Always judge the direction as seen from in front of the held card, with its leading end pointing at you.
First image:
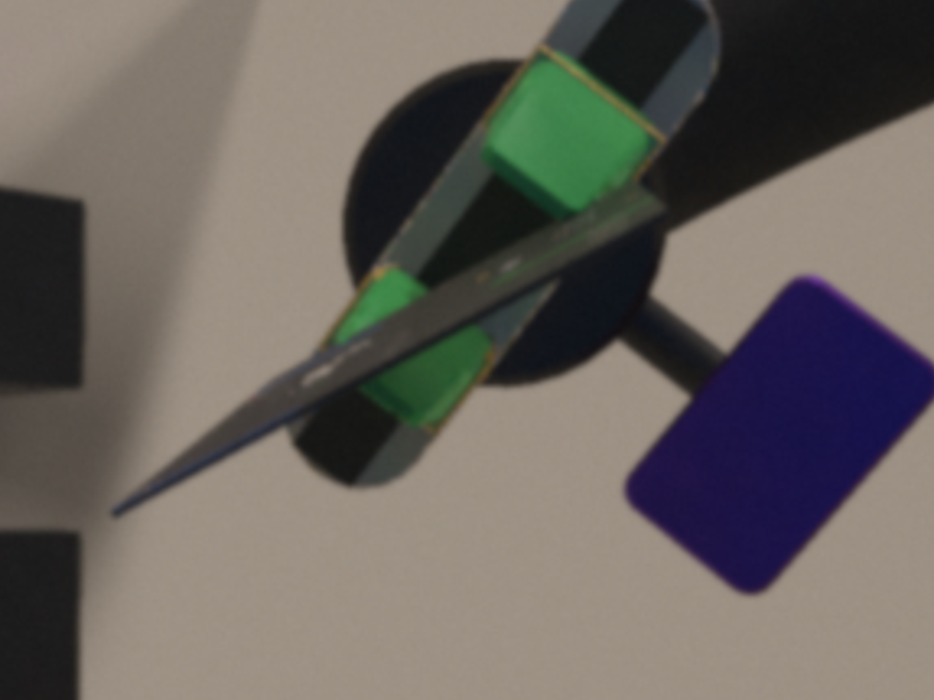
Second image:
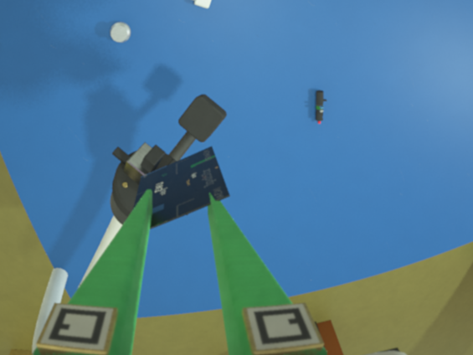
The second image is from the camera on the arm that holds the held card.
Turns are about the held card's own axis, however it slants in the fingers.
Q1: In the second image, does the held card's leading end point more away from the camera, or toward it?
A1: Away
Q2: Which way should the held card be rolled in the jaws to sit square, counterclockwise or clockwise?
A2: Counterclockwise
